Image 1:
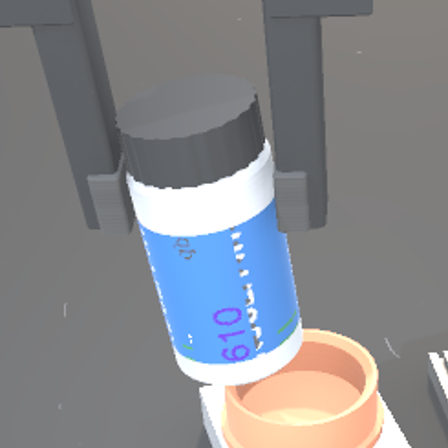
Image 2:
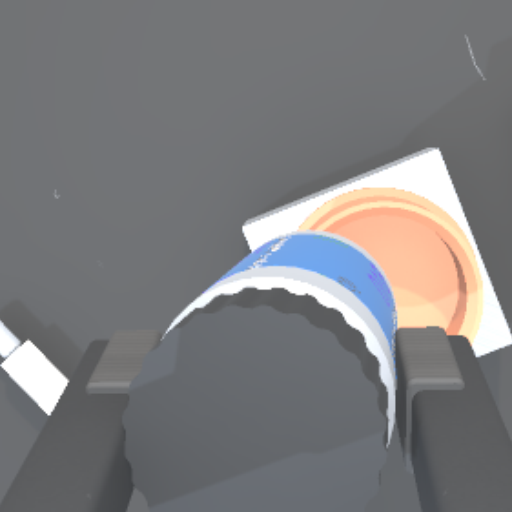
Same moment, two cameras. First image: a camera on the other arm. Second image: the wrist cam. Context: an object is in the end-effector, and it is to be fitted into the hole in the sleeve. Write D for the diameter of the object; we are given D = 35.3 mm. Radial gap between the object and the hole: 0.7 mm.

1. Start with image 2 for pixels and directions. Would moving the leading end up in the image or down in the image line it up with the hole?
Up
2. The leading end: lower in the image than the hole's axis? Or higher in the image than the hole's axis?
Lower
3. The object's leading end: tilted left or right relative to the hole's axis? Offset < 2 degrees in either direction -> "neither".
Right
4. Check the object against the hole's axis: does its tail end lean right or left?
Left
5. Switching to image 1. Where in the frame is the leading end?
[240, 349]
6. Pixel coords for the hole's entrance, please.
[300, 374]
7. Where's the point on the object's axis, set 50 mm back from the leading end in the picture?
[203, 184]
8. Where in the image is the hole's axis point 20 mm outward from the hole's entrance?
[297, 315]
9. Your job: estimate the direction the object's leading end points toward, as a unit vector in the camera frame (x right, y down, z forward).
[0.17, 0.72, 0.67]
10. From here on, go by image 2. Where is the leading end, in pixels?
[311, 313]
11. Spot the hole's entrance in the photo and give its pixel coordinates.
[384, 299]
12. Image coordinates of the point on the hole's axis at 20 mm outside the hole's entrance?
[394, 321]
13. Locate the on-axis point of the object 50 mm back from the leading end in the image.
[275, 387]
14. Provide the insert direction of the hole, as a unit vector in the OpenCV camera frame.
[0.01, -0.08, 1.00]
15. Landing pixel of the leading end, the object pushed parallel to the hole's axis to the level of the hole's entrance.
[311, 304]
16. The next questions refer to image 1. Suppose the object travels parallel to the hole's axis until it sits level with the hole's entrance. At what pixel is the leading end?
[243, 376]
